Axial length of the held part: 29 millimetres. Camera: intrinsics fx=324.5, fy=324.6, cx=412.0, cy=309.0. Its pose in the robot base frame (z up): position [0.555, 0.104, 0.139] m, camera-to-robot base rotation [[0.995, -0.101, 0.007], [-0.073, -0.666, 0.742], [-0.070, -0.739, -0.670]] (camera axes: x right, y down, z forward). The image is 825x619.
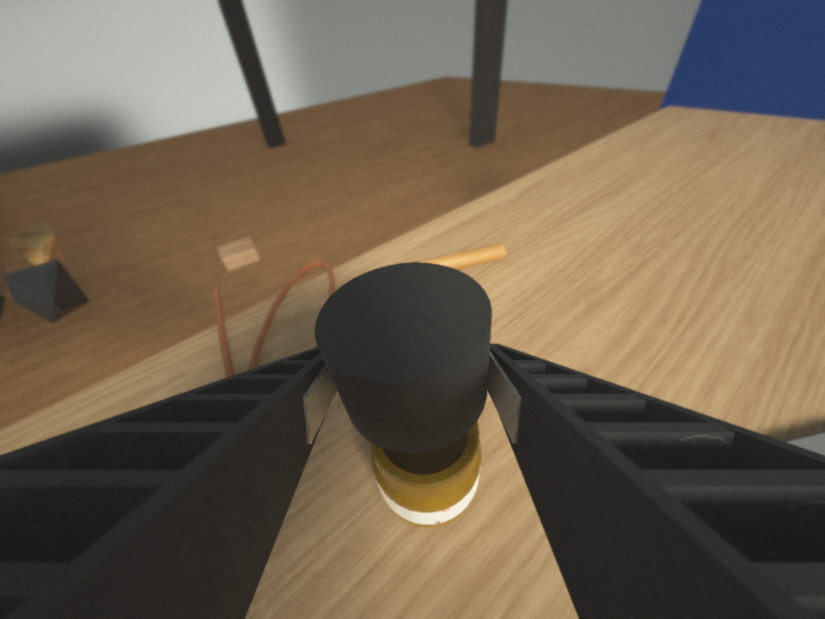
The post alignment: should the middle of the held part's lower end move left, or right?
Right
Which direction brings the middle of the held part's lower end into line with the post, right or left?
Right
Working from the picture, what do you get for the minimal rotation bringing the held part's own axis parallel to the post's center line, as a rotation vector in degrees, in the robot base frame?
[2, 2, 0]
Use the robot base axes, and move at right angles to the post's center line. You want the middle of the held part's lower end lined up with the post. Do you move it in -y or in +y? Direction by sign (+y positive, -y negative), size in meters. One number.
-0.0022
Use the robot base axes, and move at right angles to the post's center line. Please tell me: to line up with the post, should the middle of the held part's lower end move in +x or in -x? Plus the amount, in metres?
+x, 0.0012 m
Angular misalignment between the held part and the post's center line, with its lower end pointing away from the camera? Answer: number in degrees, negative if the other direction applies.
-1.7
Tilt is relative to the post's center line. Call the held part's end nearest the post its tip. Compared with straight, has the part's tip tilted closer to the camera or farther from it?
Closer to the camera.
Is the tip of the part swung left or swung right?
It's swung right.
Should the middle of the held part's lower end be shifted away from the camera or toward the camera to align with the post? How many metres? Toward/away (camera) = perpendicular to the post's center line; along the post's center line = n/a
Toward, 0.0022 m
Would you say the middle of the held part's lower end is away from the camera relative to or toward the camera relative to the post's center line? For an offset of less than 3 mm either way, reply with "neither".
neither
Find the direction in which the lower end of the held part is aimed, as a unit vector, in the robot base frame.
[0.04, -0.03, -1.00]
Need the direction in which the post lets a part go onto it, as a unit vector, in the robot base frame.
[0.00, 0.00, -1.00]
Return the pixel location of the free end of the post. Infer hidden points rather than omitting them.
(423, 427)
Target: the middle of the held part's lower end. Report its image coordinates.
(415, 384)
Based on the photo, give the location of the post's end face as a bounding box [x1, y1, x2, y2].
[371, 383, 476, 483]
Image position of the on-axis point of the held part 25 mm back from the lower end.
(404, 323)
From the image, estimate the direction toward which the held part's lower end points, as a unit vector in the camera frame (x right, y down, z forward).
[0.11, 0.75, 0.65]
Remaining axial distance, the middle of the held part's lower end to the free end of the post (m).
0.0224 m
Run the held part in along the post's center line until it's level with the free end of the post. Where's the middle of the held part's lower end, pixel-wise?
(419, 422)
